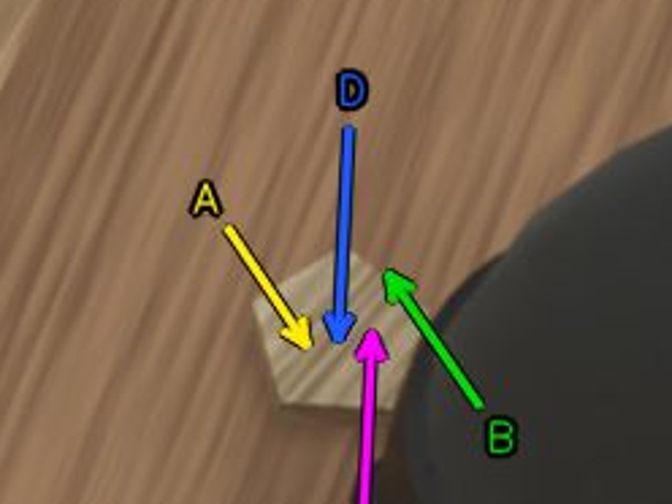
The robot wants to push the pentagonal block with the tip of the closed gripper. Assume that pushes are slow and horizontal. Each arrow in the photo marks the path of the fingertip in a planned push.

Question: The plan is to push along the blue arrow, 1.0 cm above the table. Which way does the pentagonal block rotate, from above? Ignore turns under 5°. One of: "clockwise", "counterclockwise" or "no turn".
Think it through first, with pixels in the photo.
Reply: The push goes from (348, 129) to (338, 338).
In the photo, it goes mostly down.
The center of mass is at (337, 344).
The push's line passes through the center of mass.
Pushing down, through the center of mass, slides it with almost no turn.
Answer: no turn
